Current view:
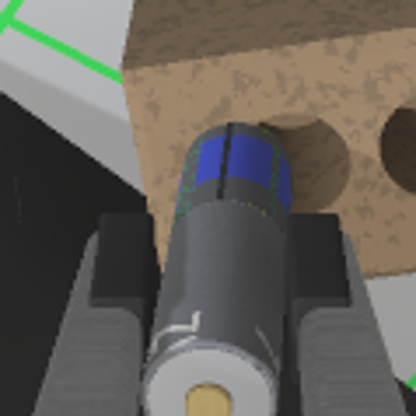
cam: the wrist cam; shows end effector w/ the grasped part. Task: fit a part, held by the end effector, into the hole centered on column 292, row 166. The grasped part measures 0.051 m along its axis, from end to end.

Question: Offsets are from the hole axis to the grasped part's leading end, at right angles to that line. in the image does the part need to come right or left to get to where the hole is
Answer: right

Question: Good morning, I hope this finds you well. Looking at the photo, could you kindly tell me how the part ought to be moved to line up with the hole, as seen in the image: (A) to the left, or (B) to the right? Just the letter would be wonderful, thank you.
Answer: B

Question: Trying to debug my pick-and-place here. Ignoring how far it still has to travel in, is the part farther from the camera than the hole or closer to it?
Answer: Closer

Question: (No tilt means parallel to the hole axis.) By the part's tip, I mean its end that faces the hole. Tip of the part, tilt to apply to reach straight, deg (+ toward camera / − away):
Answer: -2°

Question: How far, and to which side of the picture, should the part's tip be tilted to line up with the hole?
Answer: 3° to the left

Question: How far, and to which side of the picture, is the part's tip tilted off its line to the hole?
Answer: 3° to the right
